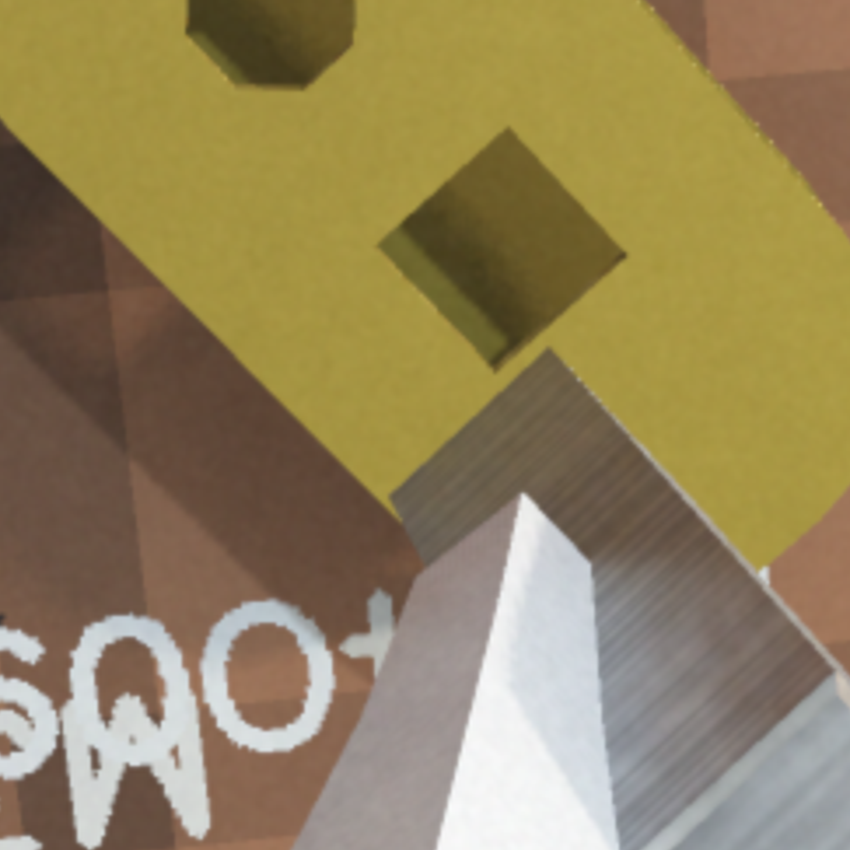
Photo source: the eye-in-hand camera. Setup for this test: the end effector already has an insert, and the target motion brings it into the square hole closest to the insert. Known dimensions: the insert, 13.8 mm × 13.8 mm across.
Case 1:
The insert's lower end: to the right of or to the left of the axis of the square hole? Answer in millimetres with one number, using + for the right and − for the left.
-2.4
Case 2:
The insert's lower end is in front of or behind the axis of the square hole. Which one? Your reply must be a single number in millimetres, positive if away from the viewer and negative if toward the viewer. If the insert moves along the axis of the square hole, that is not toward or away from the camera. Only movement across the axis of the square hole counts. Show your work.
Leading end at [539, 494], square hole at [501, 251]
Gap along the axis ≈ 71.3 mm
Pushed straight in, it lands at [461, 219]
Its miss has a component of 41.7 px toward the viewer
Scale that way ≈ 11.44 px/mm
Offset = 41.7 / 11.44 = 3.6 mm
Final answer: -3.6
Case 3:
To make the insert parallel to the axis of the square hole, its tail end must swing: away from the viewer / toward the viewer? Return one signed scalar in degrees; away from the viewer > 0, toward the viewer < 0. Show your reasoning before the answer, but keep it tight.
Leading end at [539, 494]
50 mm back along its center line: [720, 749]
If it were straight, that would be at [633, 830]
The difference has a component of 49.4 px toward the viewer
At about 18.71 px/mm, that's 49.4 / 18.71 = 2.6 mm
Its tail end leans asin(2.6 / 50) = 3° that way, so its leading end points away from the viewer
Final answer: 3
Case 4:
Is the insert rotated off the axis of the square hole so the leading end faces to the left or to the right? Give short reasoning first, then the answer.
Leading end at [539, 494]
50 mm back along its center line: [720, 749]
If it were straight, that would be at [633, 830]
The difference has a component of 106.1 px to the right
At about 20.62 px/mm, that's 106.1 / 20.62 = 5.1 mm
Its tail end leans asin(5.1 / 50) = 6° that way, so its leading end points to the left
Final answer: left
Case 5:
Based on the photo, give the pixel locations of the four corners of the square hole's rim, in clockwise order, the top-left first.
[373, 247], [507, 125], [628, 255], [494, 374]
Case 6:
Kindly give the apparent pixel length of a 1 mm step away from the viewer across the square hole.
11.4
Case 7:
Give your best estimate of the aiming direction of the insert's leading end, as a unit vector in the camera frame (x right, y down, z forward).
[-0.18, -0.24, 0.95]
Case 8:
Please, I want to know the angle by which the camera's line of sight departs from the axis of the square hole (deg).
15
